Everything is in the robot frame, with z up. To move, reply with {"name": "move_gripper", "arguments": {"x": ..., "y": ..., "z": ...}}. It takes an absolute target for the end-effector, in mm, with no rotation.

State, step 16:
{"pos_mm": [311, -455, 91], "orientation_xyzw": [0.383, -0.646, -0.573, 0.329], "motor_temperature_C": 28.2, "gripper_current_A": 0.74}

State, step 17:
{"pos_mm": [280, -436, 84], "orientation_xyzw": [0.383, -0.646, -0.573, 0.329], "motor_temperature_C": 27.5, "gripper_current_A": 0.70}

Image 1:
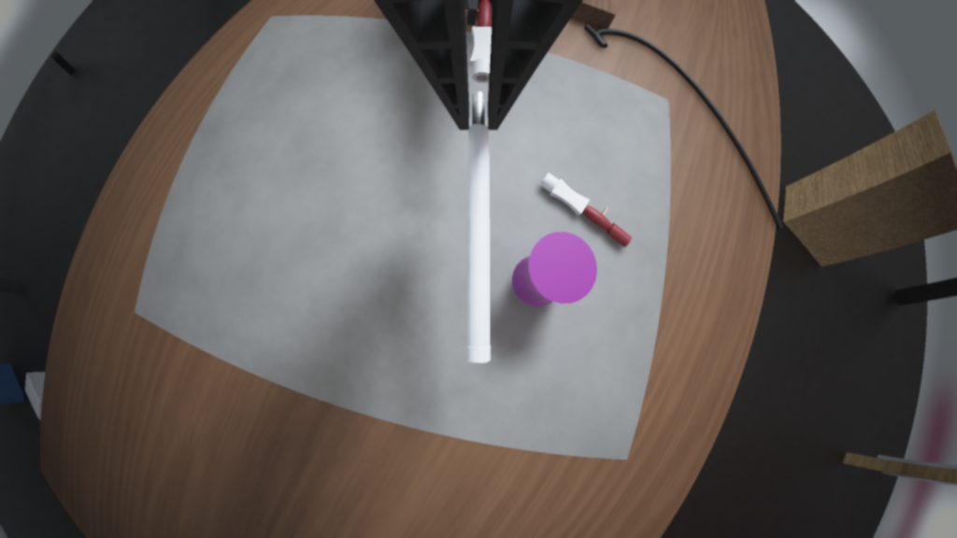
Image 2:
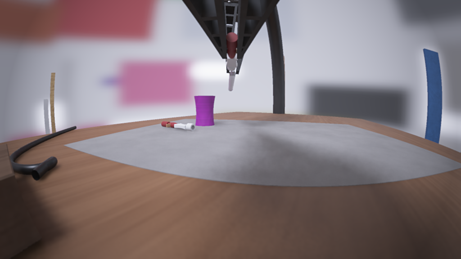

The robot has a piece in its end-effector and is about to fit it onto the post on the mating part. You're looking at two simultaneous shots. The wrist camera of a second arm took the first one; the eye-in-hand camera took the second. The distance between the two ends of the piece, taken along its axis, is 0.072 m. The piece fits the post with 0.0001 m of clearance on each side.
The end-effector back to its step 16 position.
{"name": "move_gripper", "arguments": {"x": 311, "y": -455, "z": 91}}
